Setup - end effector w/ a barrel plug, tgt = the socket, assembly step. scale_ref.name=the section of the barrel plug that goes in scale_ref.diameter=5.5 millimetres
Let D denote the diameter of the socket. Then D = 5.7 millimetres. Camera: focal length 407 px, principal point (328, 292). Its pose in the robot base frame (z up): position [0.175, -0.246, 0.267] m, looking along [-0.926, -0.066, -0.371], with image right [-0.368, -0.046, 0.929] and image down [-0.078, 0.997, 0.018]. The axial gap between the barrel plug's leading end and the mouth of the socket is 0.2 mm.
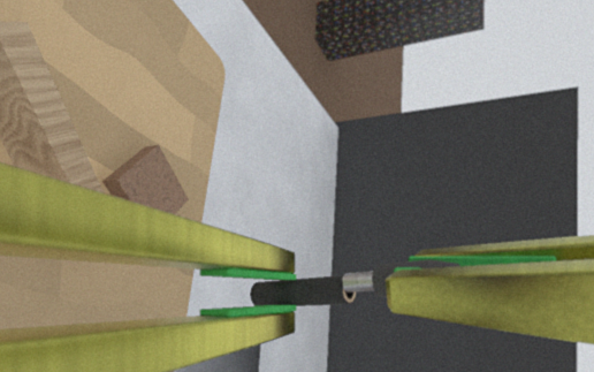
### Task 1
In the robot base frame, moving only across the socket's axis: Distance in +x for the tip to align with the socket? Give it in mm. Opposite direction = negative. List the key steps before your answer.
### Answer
Move down in the image ≈ 2.0 mm, along [-0.11, 0.99, 0.07]
Move away from the camera ≈ 2.6 mm, along [-0.98, -0.12, 0.18]
x: 2.0 × -0.11 + 2.6 × -0.98 = -2.8 mm
Answer: -2.8
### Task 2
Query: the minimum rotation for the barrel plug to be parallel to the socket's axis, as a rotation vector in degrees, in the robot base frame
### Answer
[0, 0, 0]
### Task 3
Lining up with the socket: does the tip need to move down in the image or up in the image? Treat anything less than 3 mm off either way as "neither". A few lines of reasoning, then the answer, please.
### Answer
Tip at (345, 282), socket at (349, 289)
Gap along the axis ≈ 0.2 mm
Pushed straight in, it lands at (344, 283)
Its miss has a component of 6.9 px up in the image
Scale that way ≈ 3.38 px/mm
Offset = 6.9 / 3.38 = 2.0 mm
Answer: neither
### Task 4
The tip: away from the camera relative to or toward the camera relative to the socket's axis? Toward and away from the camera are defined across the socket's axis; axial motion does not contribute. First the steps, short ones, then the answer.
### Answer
Tip at (345, 282), socket at (349, 289)
Gap along the axis ≈ 0.2 mm
Pushed straight in, it lands at (344, 283)
Its miss has a component of 4.4 px toward the camera
Scale that way ≈ 1.67 px/mm
Offset = 4.4 / 1.67 = 2.6 mm
Answer: Toward
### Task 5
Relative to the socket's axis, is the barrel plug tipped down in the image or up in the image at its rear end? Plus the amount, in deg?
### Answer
0°
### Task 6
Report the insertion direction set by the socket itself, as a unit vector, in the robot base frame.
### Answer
[-0.19, 0.05, -0.98]
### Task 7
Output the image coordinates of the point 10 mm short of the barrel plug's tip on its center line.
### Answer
(376, 280)
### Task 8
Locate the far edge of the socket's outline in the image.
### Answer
(353, 289)
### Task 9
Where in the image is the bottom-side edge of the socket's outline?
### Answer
(349, 299)
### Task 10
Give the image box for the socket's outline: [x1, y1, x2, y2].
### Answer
[344, 280, 353, 299]
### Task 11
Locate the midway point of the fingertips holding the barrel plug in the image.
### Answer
(403, 278)
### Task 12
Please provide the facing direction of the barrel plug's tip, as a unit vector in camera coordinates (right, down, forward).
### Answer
[-0.84, 0.05, 0.53]
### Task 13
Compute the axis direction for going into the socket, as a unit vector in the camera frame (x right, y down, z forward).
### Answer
[-0.84, 0.05, 0.53]
